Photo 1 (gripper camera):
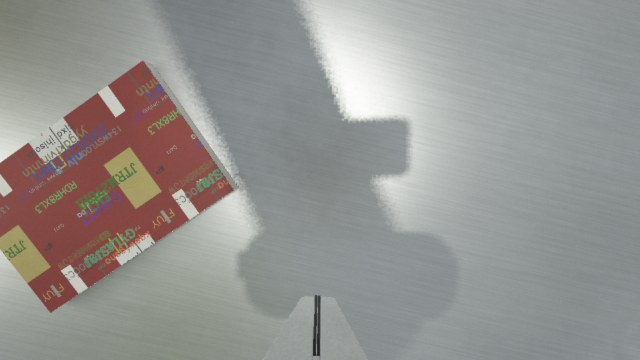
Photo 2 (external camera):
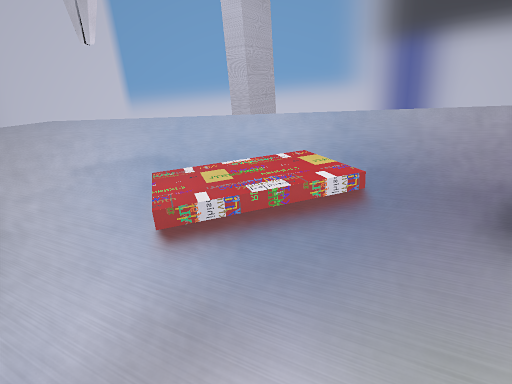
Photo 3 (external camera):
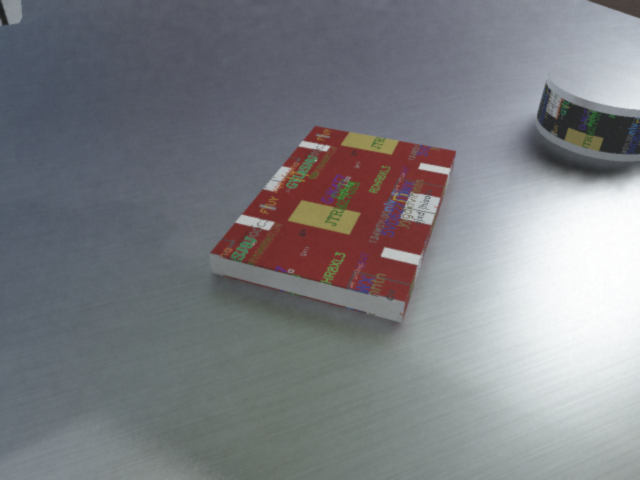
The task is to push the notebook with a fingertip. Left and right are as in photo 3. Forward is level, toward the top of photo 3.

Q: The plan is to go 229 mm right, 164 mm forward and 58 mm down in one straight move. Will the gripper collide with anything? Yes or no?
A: No
